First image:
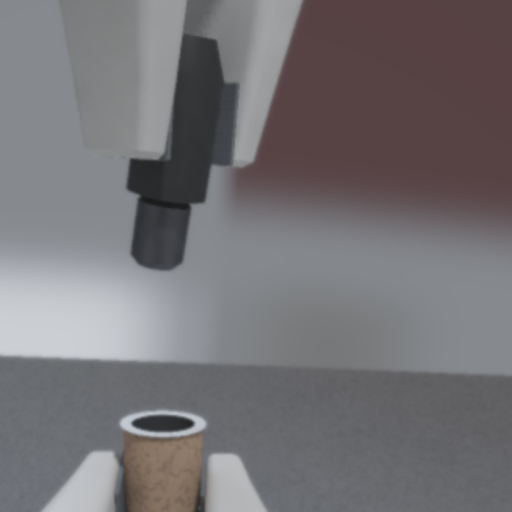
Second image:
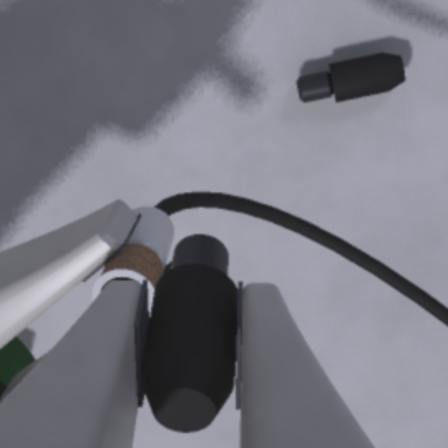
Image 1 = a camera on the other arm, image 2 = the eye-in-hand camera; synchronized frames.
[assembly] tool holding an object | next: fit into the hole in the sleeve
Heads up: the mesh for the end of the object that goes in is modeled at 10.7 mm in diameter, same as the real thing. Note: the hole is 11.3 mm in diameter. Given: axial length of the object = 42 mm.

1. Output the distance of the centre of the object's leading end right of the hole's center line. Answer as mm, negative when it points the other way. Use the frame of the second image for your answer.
12.7

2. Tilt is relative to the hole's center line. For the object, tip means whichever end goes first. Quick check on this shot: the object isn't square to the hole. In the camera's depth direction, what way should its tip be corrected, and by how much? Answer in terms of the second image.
Away from the camera, 9.4°

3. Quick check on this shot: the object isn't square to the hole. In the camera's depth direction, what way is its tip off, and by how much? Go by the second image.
Toward the camera, 9.4°

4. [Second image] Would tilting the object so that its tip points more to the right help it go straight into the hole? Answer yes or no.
yes

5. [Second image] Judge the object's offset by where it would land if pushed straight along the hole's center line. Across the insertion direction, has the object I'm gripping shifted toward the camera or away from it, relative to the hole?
It has shifted toward the camera.
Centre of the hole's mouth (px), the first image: (163, 423)
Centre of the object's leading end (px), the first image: (155, 265)
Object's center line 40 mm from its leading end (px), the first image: (187, 48)
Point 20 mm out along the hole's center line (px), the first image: (163, 309)
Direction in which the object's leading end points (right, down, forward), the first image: [-0.17, 0.89, 0.42]
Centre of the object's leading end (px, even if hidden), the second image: (201, 251)
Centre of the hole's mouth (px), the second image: (124, 298)
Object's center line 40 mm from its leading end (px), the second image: (185, 400)
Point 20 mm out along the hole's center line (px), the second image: (107, 344)
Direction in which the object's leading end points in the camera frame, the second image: [0.03, -0.64, 0.77]
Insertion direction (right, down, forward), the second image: [0.06, -0.49, 0.87]
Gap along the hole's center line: 23.4 mm
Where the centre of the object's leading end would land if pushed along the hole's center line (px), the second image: (212, 203)
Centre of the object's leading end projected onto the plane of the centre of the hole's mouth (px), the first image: (155, 379)

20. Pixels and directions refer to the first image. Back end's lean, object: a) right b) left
a

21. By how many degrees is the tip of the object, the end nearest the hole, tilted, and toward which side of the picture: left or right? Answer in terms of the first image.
8.2° to the left
